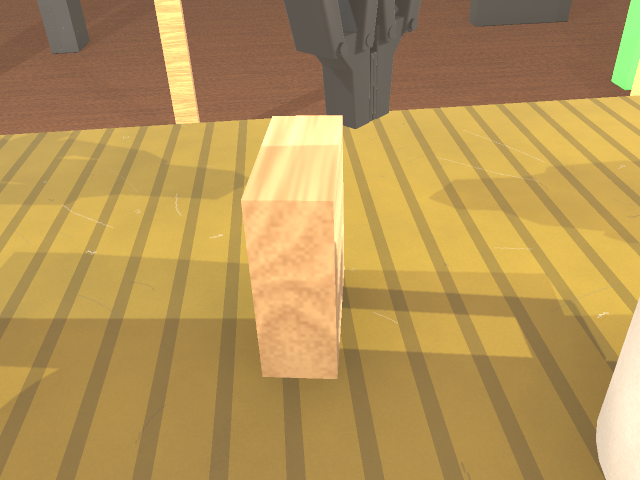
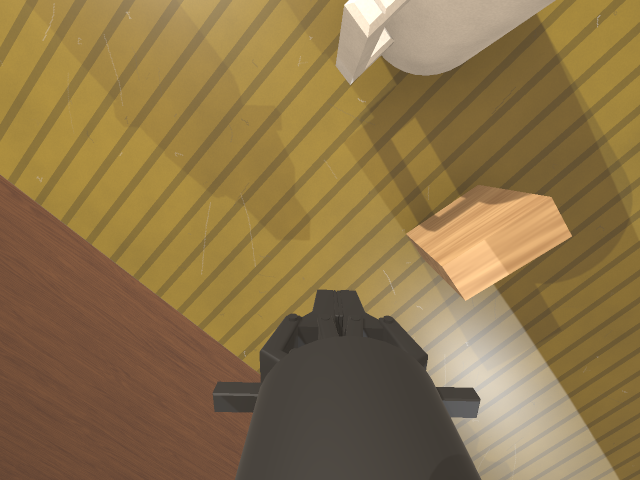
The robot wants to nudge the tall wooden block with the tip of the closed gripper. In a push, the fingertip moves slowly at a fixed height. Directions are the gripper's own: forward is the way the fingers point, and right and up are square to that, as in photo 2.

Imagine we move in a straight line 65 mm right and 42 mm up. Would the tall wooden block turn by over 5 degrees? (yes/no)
yes

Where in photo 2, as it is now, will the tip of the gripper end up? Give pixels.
[457, 236]

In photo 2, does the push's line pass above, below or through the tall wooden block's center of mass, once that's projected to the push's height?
Above it
